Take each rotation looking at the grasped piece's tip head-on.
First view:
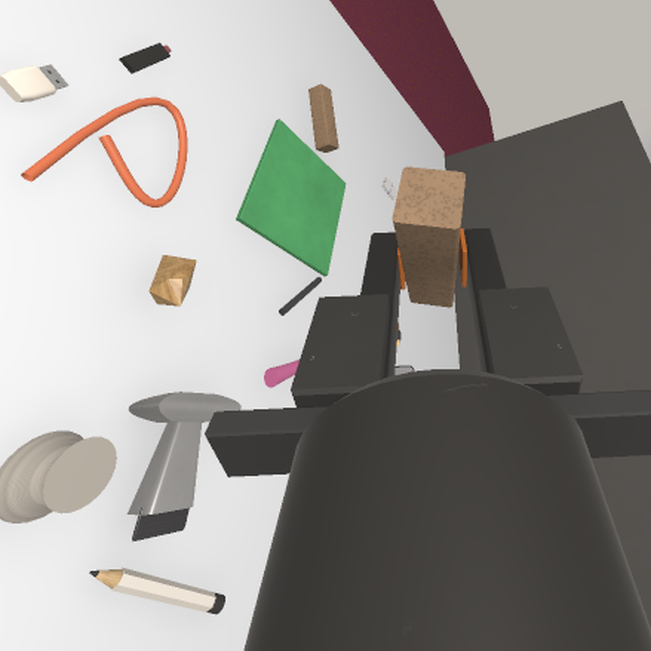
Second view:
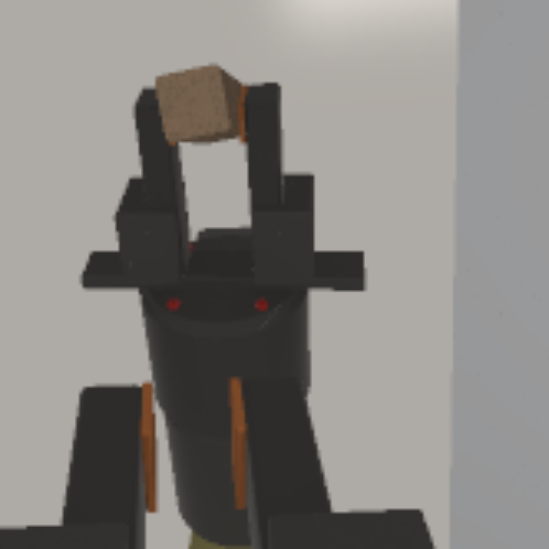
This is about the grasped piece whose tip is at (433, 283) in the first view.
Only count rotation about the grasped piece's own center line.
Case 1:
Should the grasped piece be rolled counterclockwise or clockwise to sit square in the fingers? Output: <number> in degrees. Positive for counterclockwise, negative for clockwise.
-9.9
